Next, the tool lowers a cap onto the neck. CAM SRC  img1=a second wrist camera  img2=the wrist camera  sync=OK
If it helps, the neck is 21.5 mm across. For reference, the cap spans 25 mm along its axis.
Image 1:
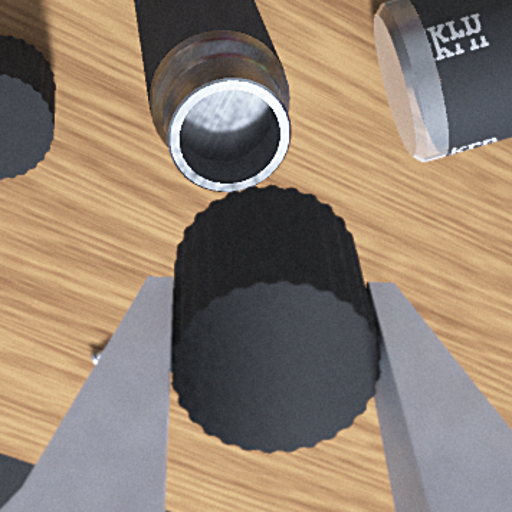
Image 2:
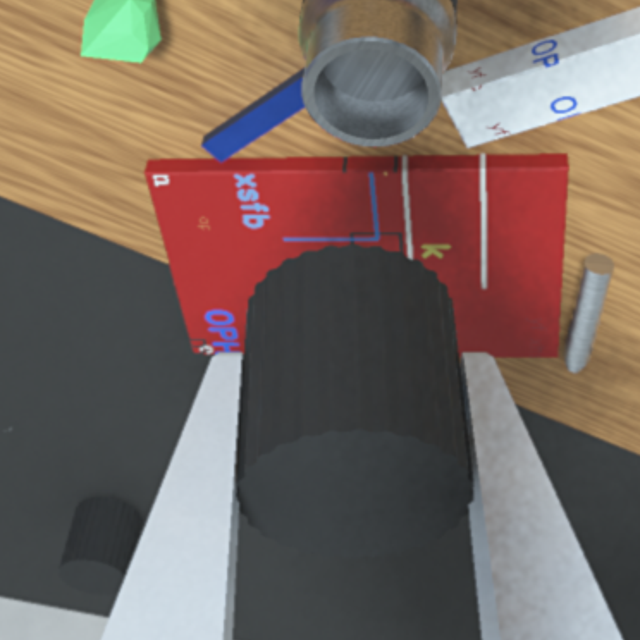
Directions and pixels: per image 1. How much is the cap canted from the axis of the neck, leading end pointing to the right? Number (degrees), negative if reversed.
5
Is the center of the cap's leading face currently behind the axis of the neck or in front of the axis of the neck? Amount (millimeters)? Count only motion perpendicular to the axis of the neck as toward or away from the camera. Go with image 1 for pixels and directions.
behind, 0.2 mm
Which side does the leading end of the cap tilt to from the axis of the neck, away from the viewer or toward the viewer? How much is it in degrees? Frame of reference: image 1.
away, 2°
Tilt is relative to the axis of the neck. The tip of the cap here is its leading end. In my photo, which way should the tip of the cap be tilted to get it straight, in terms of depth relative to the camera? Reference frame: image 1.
Toward the camera
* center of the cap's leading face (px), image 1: (265, 267)
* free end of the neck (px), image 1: (229, 137)
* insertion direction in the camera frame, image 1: [-0.08, -0.54, 0.84]
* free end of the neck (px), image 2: (371, 95)
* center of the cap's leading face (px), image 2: (349, 314)
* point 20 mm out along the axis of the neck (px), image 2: (362, 185)
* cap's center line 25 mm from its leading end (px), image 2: (354, 494)
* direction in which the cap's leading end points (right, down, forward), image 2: [0.00, -0.67, 0.74]
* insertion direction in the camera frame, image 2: [0.10, -0.67, 0.74]
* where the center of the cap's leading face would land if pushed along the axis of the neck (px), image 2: (371, 94)
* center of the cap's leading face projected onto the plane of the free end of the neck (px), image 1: (229, 138)
